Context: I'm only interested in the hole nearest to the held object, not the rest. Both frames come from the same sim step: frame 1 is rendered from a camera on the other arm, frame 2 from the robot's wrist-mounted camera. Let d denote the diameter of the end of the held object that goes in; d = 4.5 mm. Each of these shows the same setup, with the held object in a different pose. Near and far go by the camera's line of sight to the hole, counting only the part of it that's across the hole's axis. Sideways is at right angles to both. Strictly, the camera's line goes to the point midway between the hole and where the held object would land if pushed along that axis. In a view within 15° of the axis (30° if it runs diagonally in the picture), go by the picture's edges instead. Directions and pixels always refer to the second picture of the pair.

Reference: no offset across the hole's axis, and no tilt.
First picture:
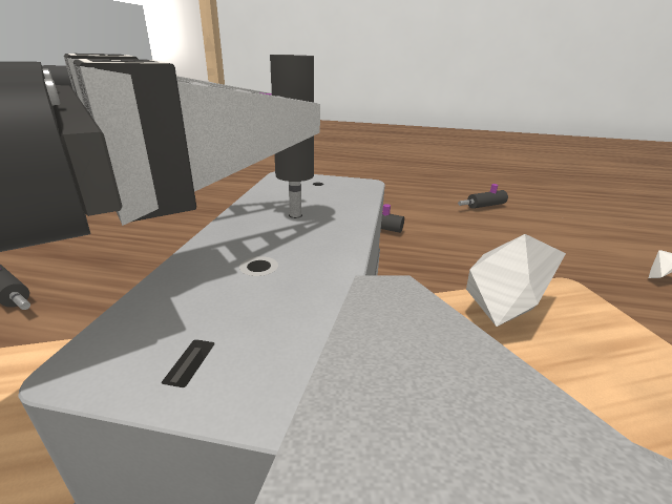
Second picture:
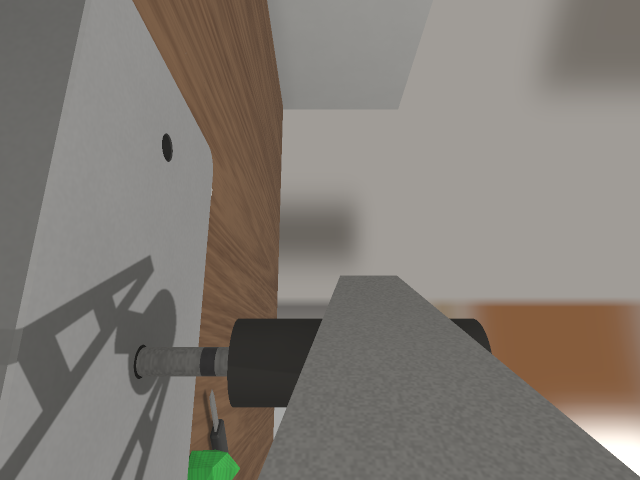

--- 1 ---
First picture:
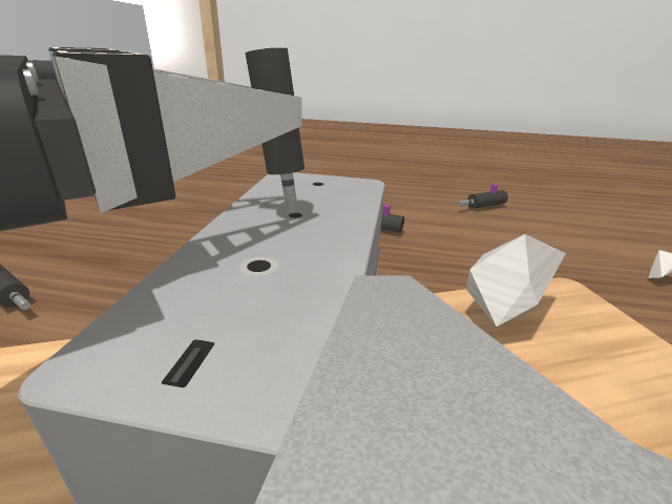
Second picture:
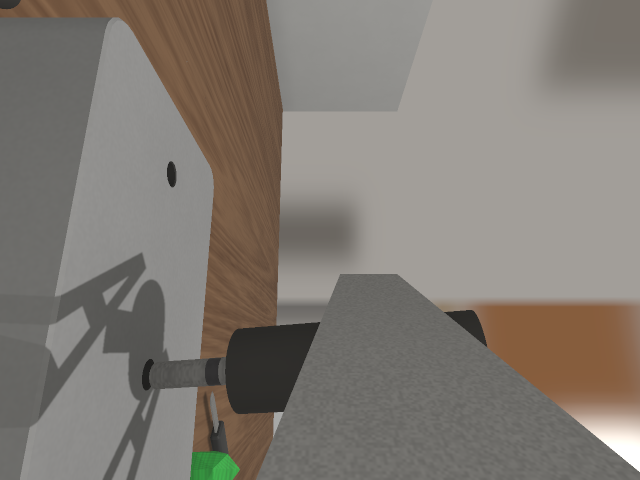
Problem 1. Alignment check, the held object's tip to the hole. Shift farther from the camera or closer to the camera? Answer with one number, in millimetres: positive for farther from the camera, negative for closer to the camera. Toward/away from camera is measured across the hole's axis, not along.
1.1
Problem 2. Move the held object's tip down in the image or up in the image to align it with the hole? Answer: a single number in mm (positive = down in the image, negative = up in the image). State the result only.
-0.2
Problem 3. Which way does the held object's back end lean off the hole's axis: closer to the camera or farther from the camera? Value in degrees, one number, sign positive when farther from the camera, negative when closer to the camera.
-9.1
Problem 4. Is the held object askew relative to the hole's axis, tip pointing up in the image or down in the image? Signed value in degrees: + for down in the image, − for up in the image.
3.4
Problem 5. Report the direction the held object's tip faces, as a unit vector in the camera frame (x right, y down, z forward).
[-0.99, 0.11, 0.13]
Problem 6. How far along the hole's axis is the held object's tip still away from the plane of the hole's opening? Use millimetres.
1.8 mm

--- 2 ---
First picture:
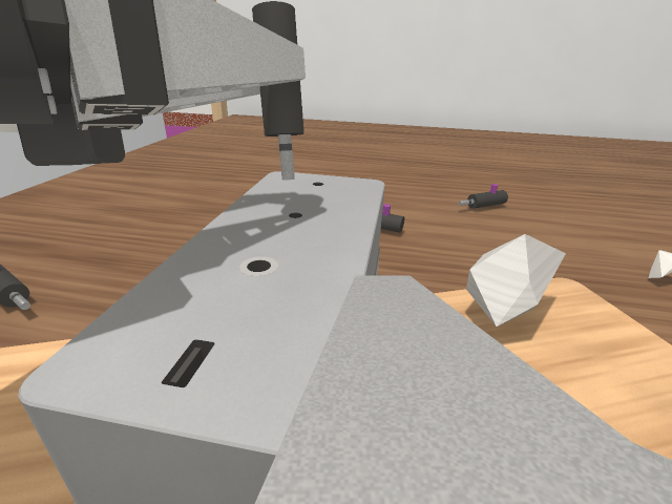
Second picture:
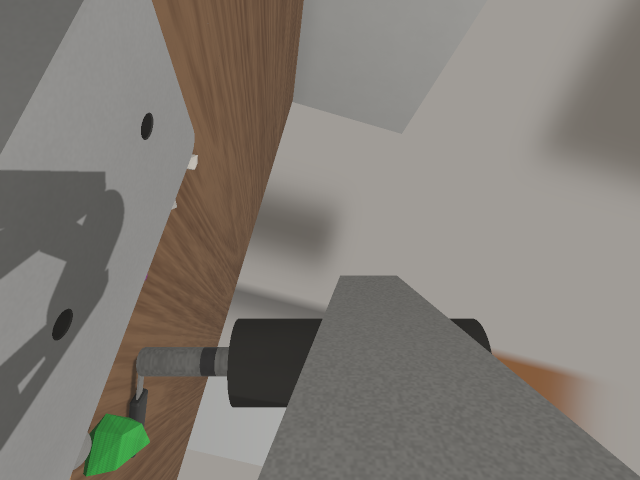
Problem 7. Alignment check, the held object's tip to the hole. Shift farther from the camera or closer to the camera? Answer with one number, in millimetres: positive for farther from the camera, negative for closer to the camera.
1.4
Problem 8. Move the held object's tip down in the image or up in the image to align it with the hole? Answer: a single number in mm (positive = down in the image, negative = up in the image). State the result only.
-2.6
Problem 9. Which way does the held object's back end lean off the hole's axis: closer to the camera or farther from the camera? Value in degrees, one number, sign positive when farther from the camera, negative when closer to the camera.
-8.8
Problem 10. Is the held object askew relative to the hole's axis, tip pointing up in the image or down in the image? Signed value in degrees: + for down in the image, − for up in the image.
12.9
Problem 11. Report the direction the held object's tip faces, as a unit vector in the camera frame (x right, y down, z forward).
[-1.00, 0.00, 0.00]
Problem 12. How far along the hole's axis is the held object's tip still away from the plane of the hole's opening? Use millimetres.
14.7 mm

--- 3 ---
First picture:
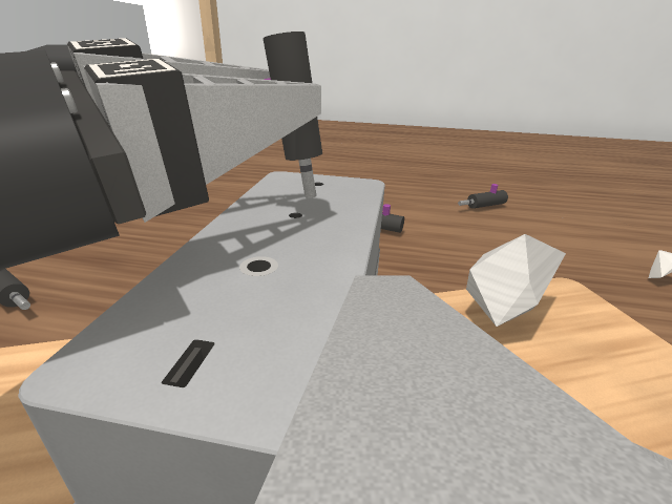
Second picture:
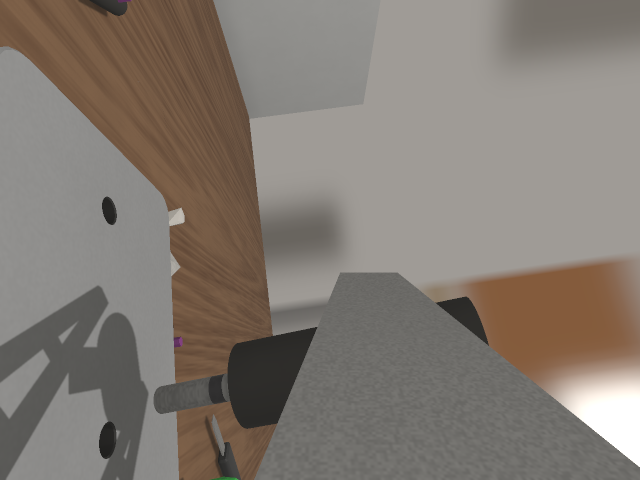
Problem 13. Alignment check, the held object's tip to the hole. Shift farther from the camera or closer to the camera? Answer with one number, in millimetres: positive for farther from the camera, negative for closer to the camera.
-4.6
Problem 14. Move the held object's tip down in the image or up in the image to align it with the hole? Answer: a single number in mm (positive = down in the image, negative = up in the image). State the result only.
4.8
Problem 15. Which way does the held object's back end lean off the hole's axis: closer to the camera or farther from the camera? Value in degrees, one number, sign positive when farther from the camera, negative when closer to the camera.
-10.2
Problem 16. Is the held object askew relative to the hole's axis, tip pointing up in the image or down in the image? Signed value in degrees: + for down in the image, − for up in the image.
1.5
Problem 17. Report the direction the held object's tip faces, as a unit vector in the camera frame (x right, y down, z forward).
[-0.97, 0.22, 0.12]
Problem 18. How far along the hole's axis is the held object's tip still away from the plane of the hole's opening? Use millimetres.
6.4 mm

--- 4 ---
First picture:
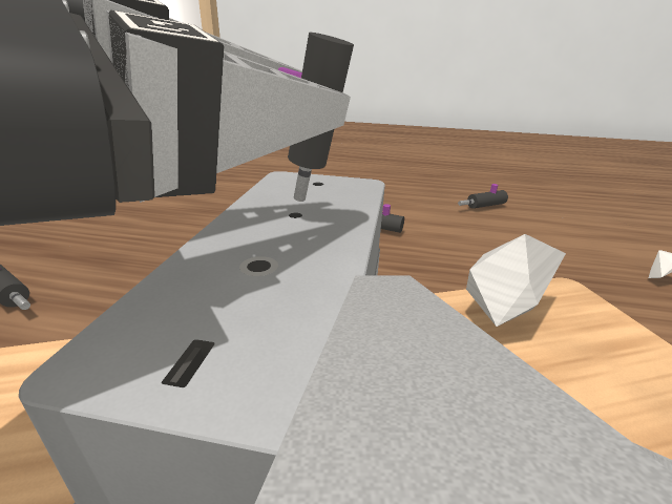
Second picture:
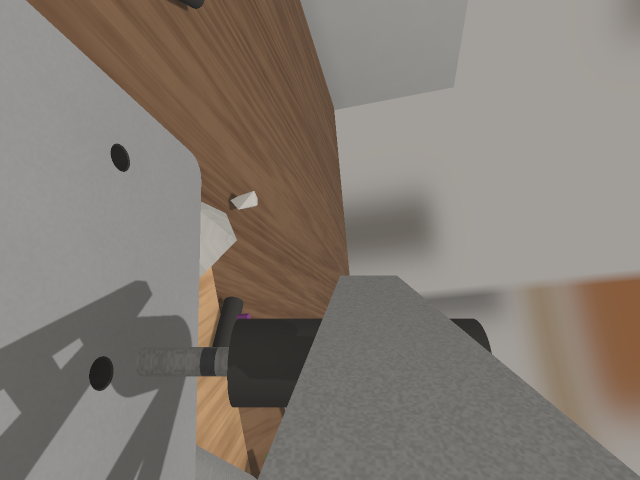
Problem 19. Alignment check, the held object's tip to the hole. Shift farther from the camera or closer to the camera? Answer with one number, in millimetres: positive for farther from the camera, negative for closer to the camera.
-1.3
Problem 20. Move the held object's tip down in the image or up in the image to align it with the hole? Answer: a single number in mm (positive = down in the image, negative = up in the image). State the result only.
1.3
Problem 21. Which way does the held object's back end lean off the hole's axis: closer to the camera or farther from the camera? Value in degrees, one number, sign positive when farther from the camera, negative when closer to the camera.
12.4
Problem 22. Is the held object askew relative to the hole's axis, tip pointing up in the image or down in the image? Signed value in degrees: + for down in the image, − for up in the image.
-4.1
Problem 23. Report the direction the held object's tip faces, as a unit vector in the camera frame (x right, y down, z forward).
[-1.00, 0.00, 0.00]
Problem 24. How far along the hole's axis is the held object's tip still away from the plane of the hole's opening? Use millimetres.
6.3 mm
